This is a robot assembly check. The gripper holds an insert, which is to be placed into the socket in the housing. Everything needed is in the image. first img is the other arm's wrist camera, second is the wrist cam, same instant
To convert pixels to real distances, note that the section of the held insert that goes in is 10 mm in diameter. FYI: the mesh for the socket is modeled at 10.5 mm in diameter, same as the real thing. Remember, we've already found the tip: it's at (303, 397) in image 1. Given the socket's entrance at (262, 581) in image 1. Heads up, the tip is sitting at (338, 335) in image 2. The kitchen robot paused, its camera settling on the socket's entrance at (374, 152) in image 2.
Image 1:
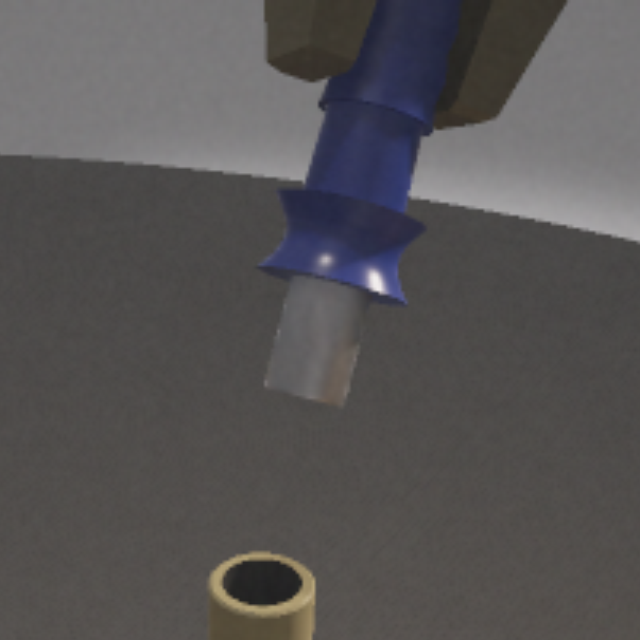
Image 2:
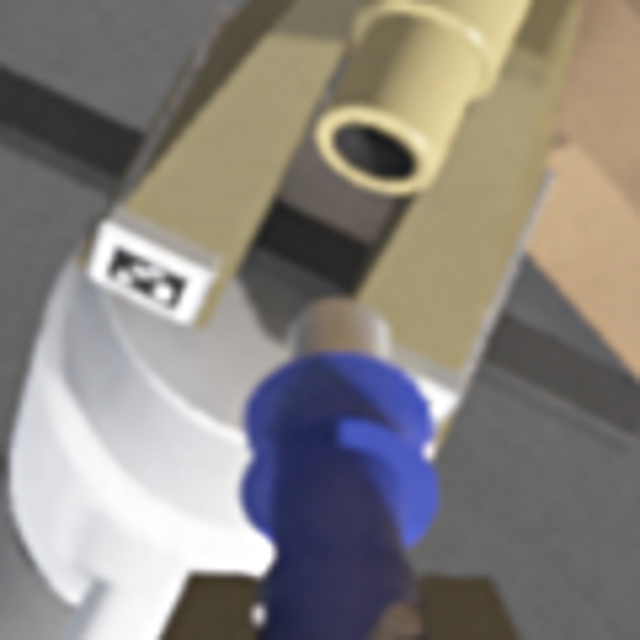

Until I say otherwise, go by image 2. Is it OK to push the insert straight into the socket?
Not yet. Swing the insert's back end 15° left and 26° to the far side, pivoting on its tip. Shift the insert 4.9 mm left and 4.1 mm to the far side. Then guide it straight in.
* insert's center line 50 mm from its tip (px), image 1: (401, 17)
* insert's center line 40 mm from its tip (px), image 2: (337, 623)
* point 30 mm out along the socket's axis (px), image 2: (267, 372)
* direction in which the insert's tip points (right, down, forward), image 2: [0.01, -0.74, 0.68]
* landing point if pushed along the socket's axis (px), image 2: (423, 152)
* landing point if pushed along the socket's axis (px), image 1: (296, 562)

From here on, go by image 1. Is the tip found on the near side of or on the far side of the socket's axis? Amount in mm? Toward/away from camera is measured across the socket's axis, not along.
far side, 4.5 mm

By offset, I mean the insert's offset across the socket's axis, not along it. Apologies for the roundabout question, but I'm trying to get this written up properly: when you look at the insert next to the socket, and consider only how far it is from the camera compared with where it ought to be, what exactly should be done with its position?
Move it closer to the camera
